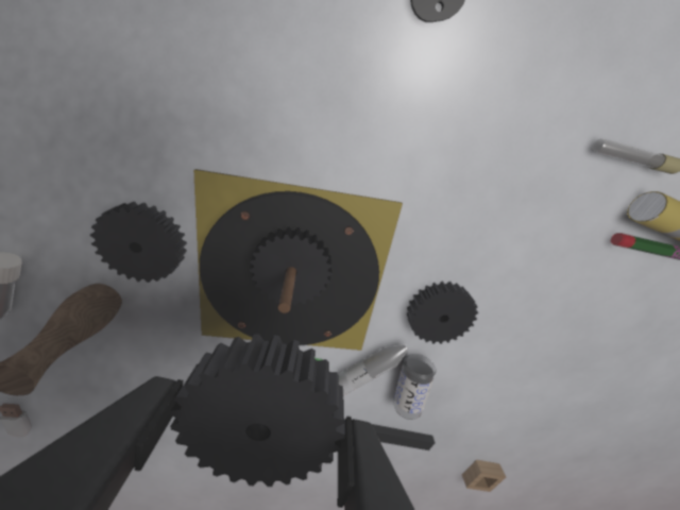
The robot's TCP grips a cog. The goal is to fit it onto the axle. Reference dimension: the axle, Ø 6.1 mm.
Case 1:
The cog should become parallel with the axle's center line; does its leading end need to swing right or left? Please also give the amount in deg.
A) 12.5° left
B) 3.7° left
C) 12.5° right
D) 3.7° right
B
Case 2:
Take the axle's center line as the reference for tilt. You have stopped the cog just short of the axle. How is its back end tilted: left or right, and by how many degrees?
Left, 3.7°
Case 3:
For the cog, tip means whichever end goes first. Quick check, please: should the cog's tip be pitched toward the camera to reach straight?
Yes
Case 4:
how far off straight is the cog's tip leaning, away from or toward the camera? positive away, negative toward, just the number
+4.6°
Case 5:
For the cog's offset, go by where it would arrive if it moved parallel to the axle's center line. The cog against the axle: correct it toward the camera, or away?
away
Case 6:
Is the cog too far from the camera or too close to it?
Too close to the camera, by 7.2 mm.
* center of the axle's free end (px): [284, 308]
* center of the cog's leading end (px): [267, 397]
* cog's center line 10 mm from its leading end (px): [260, 424]
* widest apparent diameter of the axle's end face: 12 px
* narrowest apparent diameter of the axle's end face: 9 px
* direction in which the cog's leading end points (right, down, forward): [0.00, -0.38, 0.93]
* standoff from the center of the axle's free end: 57.4 mm
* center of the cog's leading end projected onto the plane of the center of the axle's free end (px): [286, 296]
